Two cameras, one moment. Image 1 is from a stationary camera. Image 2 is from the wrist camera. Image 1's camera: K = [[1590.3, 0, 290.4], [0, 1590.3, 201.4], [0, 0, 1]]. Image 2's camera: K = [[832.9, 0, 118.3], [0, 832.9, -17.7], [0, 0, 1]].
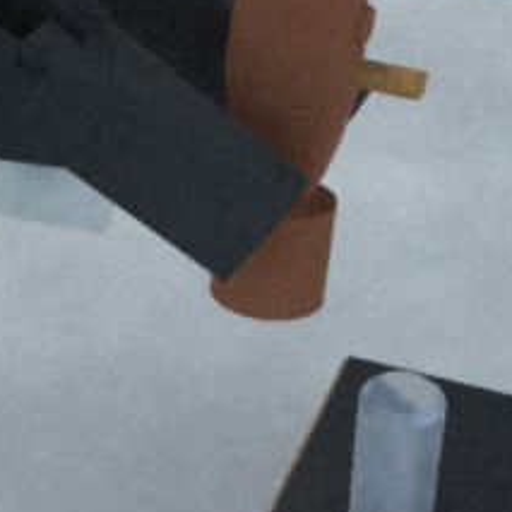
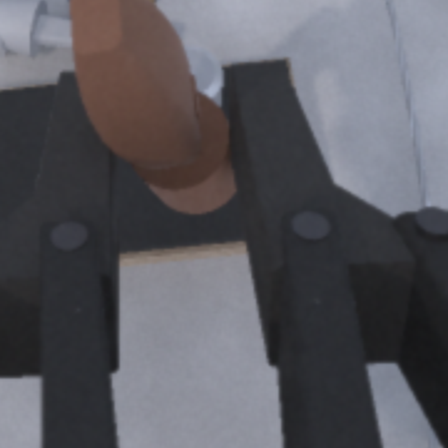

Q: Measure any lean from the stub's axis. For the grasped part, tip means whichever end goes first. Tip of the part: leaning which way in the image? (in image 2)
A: Right

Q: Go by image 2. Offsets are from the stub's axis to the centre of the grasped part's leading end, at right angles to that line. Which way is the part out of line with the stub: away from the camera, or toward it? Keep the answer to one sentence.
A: It is out of line toward the camera.

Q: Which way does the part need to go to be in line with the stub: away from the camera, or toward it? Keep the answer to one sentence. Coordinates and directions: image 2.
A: It needs to go away from the camera.
